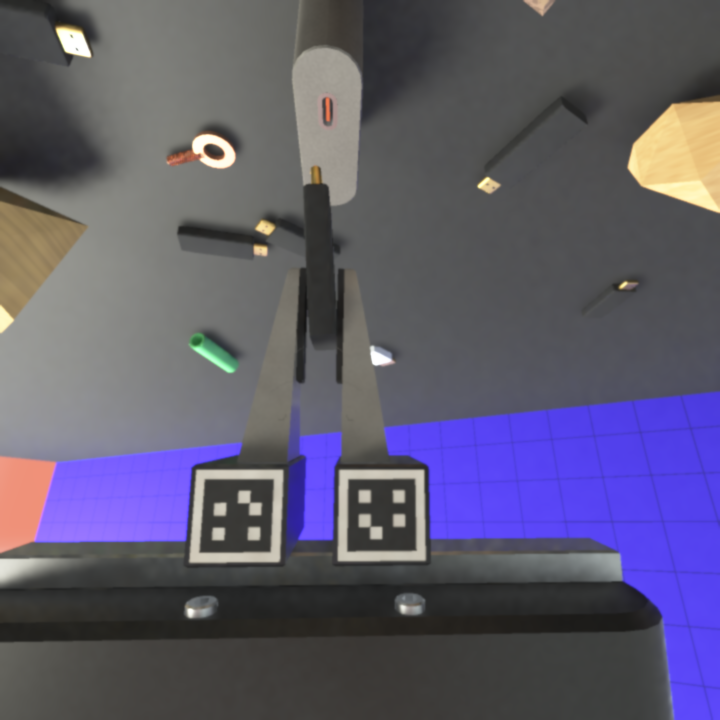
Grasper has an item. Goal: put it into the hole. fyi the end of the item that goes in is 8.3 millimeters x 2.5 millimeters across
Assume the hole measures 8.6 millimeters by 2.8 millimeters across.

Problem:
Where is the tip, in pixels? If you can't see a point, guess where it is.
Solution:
(316, 176)
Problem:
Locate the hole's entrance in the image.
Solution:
(327, 112)
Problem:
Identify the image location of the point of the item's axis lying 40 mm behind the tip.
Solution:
(324, 332)
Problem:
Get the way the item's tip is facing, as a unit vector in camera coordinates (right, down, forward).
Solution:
[-0.07, -0.97, 0.22]
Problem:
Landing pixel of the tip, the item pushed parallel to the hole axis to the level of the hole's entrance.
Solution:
(320, 110)
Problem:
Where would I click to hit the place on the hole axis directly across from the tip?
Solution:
(324, 177)
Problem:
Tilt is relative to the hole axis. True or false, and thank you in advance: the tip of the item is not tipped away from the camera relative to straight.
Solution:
True
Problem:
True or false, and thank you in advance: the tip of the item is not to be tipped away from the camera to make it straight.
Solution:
False
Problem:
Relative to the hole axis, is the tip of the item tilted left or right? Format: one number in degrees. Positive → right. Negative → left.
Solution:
-5
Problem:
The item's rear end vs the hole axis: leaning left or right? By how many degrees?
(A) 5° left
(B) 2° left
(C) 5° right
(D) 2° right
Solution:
C
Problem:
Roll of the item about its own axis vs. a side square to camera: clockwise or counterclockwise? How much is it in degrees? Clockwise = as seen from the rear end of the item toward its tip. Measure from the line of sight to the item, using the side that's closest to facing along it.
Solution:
Counterclockwise, 3°
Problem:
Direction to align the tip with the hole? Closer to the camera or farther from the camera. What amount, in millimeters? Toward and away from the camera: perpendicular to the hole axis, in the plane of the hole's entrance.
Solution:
0 mm
